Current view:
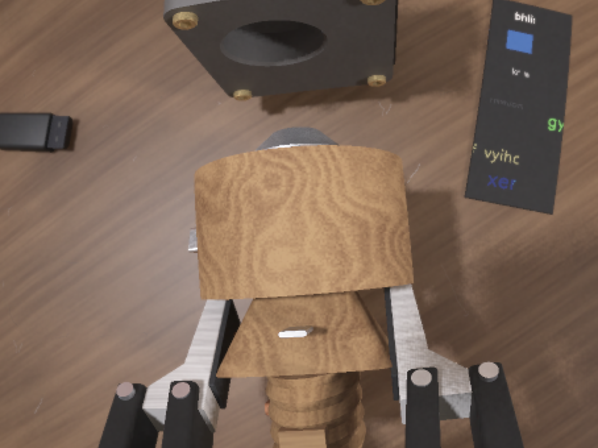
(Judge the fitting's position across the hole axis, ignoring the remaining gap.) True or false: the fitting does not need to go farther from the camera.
True
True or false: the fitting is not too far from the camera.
False
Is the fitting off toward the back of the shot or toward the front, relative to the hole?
Toward the back
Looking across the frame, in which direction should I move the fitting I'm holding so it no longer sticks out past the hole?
To the left.
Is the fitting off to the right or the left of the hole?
It's off to the right.
